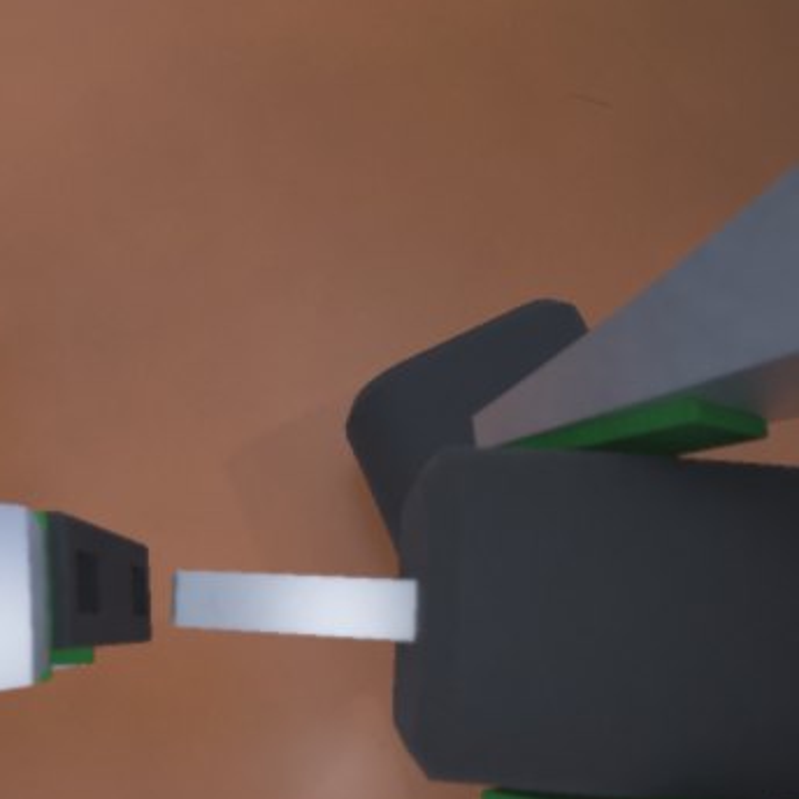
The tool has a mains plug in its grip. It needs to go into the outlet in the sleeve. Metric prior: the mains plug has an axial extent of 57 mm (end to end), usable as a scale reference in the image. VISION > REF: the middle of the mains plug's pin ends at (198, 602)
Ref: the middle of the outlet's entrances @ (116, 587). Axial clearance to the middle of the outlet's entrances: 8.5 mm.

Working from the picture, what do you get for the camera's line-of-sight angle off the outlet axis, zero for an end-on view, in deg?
77°
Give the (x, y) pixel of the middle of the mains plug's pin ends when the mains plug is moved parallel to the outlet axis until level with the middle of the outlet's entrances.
(106, 606)
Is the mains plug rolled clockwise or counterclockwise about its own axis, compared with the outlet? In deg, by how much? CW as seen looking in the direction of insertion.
0°
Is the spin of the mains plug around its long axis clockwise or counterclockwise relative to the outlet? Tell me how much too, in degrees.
0°
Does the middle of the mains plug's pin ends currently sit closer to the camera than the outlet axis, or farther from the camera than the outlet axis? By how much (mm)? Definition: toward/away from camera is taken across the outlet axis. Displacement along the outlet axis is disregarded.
Closer, 4.7 mm
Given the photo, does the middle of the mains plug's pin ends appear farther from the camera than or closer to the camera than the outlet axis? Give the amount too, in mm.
Closer, 4.7 mm
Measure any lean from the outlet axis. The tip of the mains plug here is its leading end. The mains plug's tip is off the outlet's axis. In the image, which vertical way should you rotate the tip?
Down
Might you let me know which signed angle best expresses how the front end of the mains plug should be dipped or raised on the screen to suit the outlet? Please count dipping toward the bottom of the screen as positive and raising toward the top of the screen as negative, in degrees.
+5°
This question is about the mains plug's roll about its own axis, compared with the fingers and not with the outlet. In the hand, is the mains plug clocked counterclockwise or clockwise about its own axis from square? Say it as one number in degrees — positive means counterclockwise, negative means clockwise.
0
